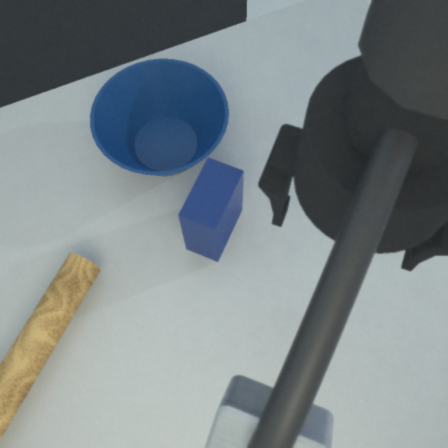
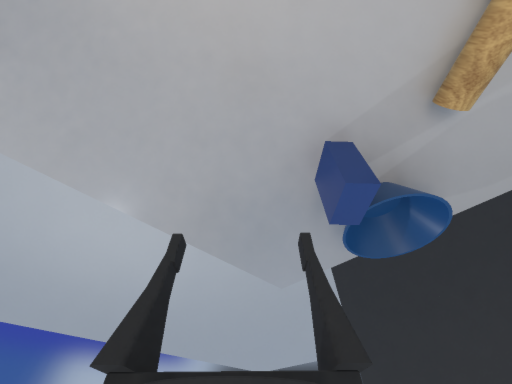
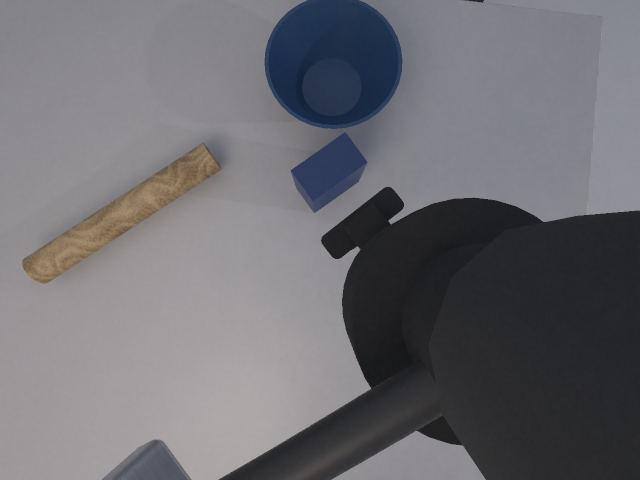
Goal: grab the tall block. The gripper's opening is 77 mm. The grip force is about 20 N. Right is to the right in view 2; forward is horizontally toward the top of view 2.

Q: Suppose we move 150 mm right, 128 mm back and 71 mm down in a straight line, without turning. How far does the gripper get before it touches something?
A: All the way
